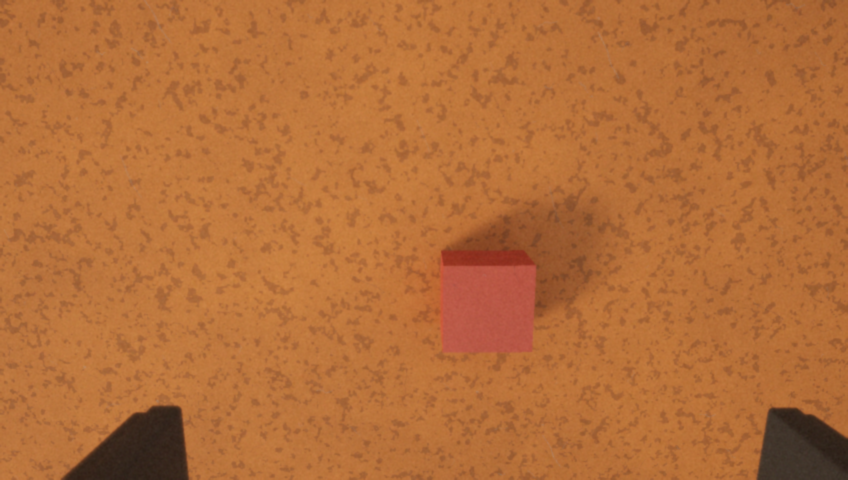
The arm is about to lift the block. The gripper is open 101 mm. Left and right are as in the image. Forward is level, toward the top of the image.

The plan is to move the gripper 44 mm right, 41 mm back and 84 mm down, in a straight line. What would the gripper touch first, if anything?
Nothing

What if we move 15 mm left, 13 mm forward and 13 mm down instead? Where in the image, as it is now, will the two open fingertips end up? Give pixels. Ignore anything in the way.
(133, 365) and (646, 367)

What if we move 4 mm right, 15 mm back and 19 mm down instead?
(249, 474) and (709, 475)

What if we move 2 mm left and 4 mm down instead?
(186, 455) and (733, 456)

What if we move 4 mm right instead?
(210, 468) and (776, 469)
